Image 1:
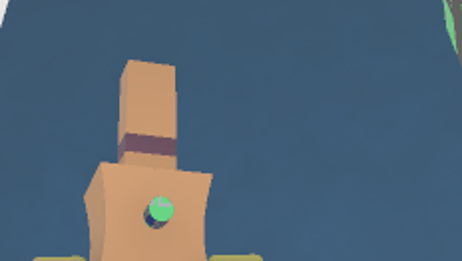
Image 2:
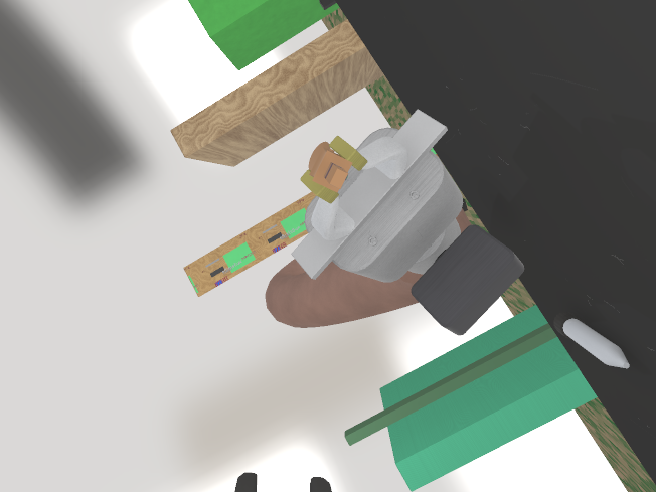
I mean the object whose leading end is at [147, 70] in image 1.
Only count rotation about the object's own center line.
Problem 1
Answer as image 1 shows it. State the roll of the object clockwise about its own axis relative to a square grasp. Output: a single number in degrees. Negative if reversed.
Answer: 14
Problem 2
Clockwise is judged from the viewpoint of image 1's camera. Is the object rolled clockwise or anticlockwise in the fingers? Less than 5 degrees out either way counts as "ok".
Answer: clockwise
